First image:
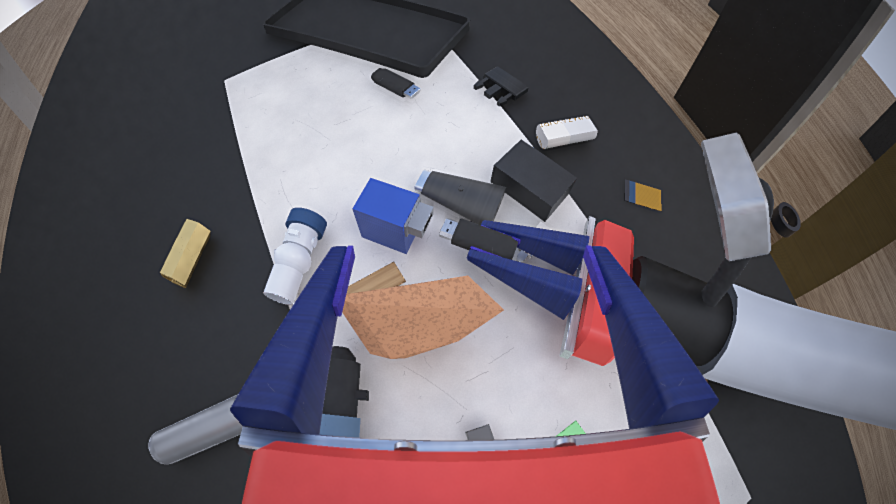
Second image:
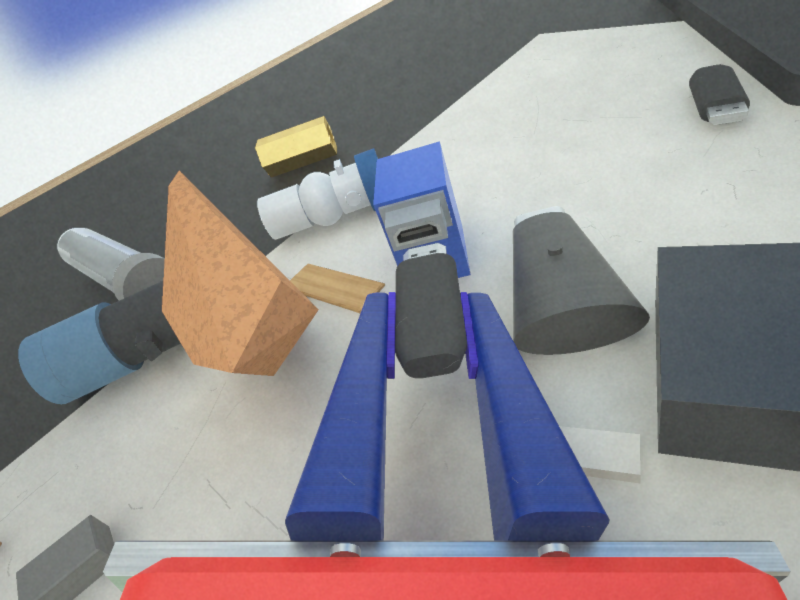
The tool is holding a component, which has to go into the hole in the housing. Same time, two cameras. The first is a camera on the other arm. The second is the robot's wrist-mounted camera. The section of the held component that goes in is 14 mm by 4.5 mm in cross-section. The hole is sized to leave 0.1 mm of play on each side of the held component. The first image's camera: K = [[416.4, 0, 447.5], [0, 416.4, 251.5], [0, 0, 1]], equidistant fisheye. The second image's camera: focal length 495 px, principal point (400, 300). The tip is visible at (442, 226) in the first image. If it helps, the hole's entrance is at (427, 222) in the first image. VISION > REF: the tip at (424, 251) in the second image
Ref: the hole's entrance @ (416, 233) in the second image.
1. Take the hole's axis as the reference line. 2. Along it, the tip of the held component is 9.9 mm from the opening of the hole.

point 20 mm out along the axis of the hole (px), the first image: (456, 233)
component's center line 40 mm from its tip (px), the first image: (500, 247)
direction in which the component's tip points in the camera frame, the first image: [-0.93, -0.35, 0.13]
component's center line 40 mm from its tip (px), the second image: (430, 338)
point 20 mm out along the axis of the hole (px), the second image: (418, 268)
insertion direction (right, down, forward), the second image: [0.00, -0.66, 0.75]
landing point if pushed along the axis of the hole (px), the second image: (423, 234)
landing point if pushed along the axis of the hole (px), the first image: (428, 221)
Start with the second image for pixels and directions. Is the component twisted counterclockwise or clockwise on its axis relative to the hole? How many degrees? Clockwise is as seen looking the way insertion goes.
clockwise, 2 degrees
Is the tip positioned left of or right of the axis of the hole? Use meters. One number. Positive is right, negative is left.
0.0023
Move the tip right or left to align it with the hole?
left
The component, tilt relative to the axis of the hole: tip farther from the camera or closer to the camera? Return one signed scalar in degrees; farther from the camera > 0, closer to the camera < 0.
0
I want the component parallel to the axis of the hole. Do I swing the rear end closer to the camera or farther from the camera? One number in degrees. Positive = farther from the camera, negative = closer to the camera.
0
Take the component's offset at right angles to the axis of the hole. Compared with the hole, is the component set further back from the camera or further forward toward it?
Further back
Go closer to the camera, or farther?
Closer.
